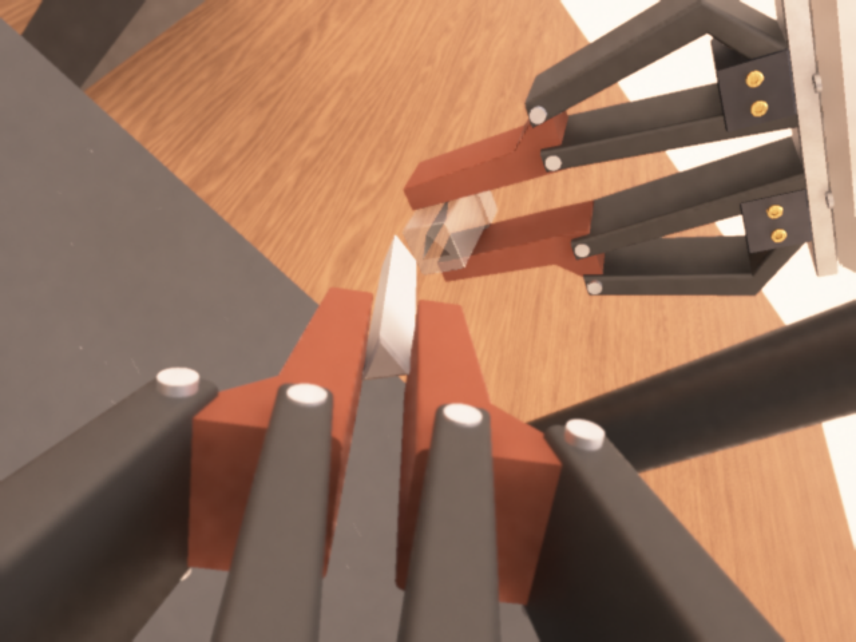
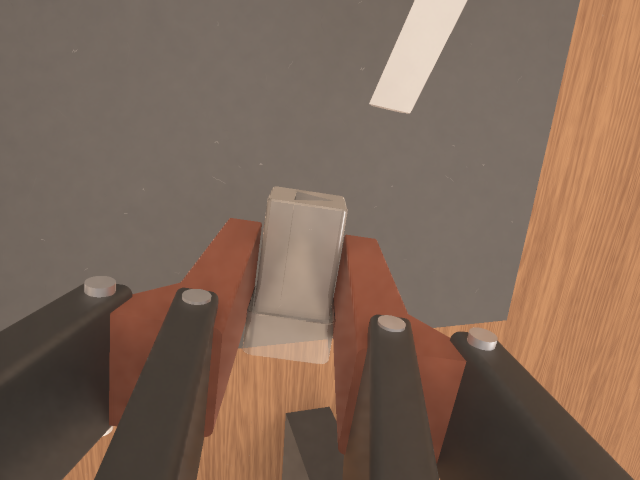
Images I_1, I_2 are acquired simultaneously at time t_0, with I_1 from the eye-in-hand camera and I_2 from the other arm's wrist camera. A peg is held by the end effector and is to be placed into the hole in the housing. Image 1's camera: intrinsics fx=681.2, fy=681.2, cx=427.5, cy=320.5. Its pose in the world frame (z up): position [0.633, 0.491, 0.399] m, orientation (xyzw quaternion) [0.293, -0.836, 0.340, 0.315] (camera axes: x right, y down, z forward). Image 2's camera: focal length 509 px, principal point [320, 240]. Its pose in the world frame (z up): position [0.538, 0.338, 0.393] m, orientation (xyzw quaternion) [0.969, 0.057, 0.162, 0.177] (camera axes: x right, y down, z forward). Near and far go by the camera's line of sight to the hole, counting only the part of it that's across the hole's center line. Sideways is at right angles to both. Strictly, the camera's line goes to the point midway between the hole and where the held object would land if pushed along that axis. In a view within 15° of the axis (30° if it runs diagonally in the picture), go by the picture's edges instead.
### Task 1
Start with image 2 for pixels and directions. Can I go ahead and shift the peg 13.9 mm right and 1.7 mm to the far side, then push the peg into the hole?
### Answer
Not yet. That move goes the wrong way. Tilt the peg's back end 12.6 deg left and 24.7 deg to the far side, pivoting on its tip. Turn it 13.7 deg counterclockwise, as seen from its back end. Move the peg 13.9 mm left and 1.7 mm to the far side. Then slide it straight in.
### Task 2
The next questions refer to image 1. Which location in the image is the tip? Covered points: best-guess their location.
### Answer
[397, 253]
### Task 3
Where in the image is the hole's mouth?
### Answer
[433, 249]
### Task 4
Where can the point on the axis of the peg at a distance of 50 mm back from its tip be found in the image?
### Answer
[390, 311]
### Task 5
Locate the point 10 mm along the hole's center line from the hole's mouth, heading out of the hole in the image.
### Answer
[423, 266]
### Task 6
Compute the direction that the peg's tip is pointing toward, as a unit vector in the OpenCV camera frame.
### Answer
[-0.01, -0.35, 0.94]
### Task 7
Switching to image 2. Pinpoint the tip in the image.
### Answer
[385, 104]
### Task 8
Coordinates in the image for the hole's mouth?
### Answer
[308, 197]
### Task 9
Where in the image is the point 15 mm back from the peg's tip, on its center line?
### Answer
[415, 39]
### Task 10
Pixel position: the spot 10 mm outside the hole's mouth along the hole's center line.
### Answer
[314, 155]
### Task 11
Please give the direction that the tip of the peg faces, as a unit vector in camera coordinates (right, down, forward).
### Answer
[-0.32, 0.70, 0.64]
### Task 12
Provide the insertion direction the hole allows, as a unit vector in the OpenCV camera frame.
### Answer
[-0.15, 0.95, 0.27]
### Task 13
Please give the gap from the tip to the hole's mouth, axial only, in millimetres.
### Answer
23.6 mm
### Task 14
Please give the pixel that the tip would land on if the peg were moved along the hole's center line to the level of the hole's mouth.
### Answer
[366, 208]
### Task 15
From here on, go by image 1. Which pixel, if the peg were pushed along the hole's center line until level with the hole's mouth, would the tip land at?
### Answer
[424, 212]
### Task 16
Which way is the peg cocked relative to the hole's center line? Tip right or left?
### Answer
Left
